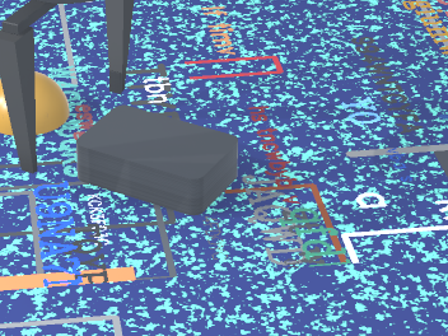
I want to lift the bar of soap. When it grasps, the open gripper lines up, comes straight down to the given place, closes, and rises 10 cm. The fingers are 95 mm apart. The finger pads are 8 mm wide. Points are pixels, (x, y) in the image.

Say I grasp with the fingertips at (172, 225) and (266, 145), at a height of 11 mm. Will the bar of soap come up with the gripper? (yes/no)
no
